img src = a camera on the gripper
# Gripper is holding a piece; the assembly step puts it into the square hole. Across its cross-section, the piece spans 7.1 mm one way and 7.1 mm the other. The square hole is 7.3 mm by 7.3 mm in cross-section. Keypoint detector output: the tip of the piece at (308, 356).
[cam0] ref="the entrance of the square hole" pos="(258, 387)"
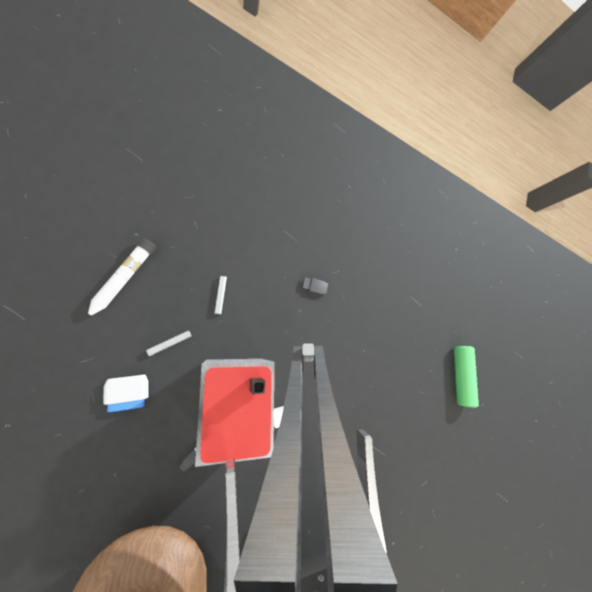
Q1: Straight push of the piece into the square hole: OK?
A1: Not yet. Swing the piece's rear end 19° to the right and 8° toward the bottom of the picture, pivoting on its tip. Move the piece 37.3 mm to the left and 22.2 mm toward the bottom of the picture. Then guide it straight in.
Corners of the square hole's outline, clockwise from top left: (254, 382), (263, 382), (263, 392), (253, 392)
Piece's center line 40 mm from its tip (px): (308, 350)
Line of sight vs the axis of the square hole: 11°
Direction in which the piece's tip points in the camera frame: [0.04, 0.33, 0.94]
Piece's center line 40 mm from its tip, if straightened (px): (328, 358)
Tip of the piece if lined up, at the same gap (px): (260, 388)
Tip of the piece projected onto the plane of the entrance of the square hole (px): (306, 356)
